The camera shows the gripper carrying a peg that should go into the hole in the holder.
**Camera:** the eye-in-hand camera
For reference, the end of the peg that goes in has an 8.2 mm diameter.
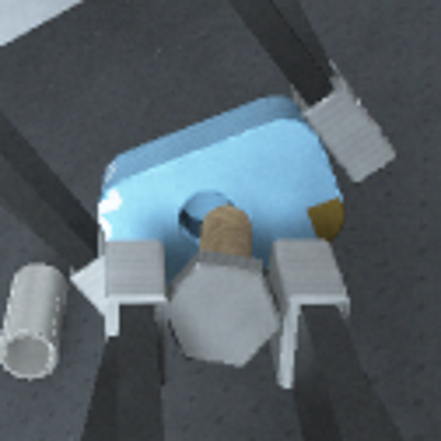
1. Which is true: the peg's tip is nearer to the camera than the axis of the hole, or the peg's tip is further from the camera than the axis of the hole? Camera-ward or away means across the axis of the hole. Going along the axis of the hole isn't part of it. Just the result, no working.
further
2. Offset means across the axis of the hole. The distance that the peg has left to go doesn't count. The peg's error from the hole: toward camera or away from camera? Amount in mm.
Away from camera, 1.8 mm.
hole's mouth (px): [207, 217]
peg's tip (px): [226, 228]
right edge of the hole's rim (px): [233, 213]
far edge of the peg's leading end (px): [230, 251]
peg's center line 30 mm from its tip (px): [221, 304]
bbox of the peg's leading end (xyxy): [201, 205, 251, 251]
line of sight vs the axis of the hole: 21 degrees
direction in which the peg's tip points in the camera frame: [0.17, -0.37, 0.91]
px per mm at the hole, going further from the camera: 5.6
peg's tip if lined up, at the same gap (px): [208, 221]
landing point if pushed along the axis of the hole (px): [226, 224]
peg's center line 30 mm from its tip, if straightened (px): [241, 306]
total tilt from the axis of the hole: 5 degrees
